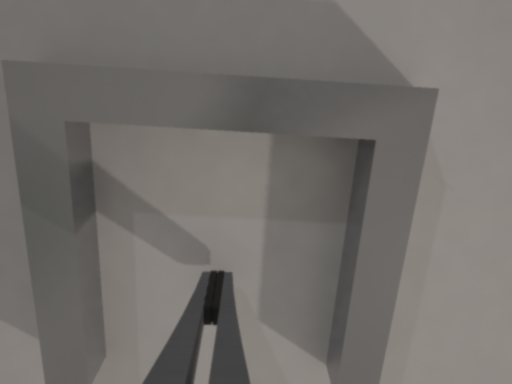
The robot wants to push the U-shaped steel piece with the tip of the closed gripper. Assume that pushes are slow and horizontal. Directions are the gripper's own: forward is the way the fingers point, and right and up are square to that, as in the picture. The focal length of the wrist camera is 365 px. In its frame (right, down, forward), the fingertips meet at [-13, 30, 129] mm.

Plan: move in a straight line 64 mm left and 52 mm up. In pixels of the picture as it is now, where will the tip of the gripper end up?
[8, 125]

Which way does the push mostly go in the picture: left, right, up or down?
left

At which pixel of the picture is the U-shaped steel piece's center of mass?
[221, 207]

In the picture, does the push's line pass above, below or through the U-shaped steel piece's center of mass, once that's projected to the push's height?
Below it

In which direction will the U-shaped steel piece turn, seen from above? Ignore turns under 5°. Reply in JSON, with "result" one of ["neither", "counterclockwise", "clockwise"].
{"result": "clockwise"}
